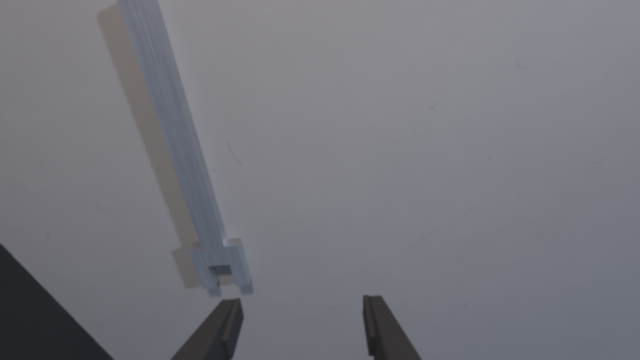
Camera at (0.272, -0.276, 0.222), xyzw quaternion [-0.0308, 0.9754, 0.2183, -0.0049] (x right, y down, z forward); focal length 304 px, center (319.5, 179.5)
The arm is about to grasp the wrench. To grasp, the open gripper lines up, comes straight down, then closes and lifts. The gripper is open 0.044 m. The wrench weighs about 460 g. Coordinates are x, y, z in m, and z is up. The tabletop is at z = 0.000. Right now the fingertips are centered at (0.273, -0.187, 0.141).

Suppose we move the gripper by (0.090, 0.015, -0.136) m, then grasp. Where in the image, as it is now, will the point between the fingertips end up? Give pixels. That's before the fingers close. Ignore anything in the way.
(197, 175)

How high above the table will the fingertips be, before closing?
0.005 m

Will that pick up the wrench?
Yes.

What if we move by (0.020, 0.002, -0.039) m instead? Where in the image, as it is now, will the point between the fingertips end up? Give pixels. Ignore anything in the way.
(265, 241)

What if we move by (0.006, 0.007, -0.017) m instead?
(288, 285)

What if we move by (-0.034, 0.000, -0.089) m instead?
(364, 195)

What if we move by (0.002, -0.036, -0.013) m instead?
(302, 201)
